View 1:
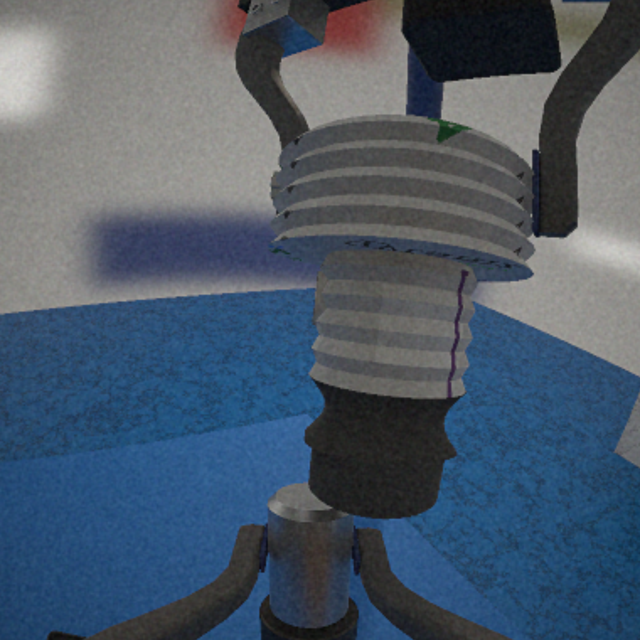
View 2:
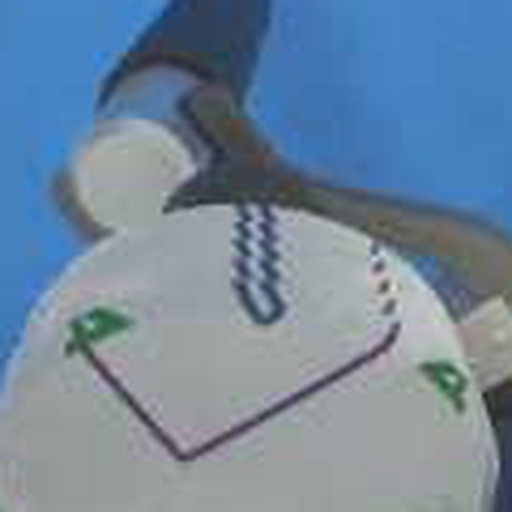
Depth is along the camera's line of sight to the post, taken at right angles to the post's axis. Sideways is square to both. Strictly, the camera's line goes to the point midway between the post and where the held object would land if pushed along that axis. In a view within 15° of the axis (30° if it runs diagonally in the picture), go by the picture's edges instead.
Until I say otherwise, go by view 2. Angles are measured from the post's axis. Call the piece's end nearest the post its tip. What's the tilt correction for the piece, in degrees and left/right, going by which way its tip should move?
4° right
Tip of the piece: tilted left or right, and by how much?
Left by 4°
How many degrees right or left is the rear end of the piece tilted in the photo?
4° right.
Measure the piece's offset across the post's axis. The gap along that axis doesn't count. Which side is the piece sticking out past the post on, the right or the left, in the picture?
right
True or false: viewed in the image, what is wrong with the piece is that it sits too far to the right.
True
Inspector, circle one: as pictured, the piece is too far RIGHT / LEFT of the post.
Right
